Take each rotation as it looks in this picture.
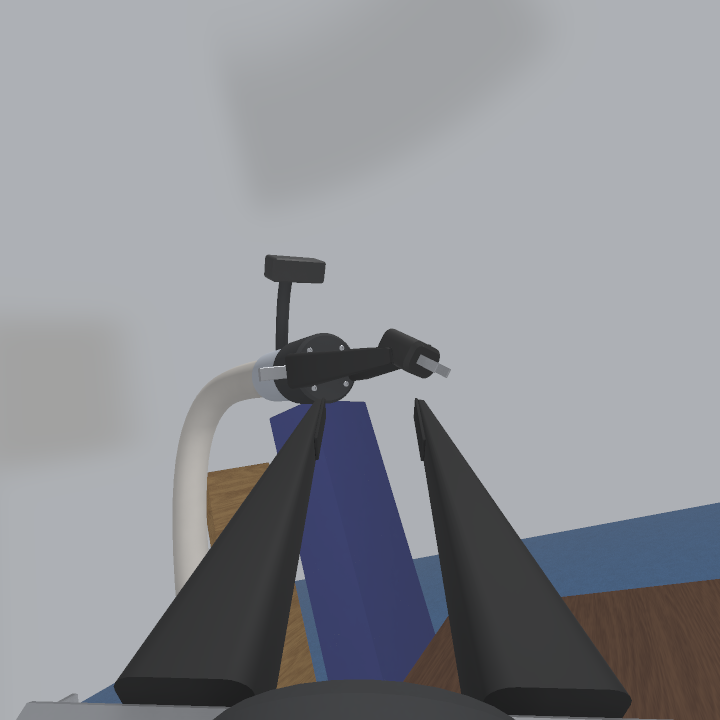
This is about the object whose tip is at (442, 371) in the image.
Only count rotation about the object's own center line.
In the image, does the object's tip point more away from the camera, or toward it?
toward

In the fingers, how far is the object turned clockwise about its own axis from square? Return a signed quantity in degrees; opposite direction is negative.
22
